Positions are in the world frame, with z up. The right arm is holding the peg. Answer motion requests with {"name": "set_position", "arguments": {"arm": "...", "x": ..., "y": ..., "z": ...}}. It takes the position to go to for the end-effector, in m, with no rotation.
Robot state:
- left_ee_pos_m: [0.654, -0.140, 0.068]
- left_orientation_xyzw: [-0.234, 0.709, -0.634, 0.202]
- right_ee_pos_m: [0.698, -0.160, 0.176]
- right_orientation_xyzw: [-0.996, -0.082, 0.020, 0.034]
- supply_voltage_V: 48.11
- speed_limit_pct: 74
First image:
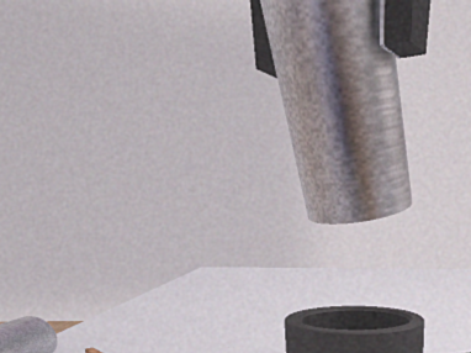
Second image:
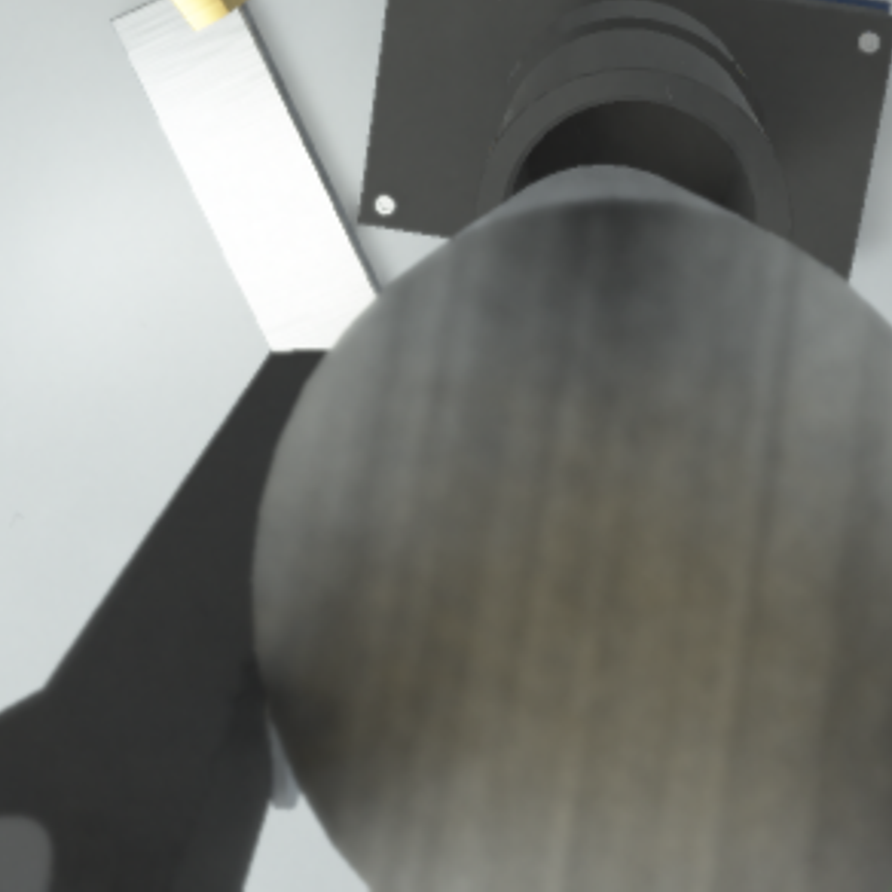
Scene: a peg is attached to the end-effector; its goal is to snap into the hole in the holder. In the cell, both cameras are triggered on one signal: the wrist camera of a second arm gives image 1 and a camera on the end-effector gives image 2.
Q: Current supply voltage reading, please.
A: 48.11 V

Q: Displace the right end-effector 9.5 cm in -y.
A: {"name": "set_position", "arguments": {"arm": "right", "x": 0.698, "y": -0.255, "z": 0.176}}
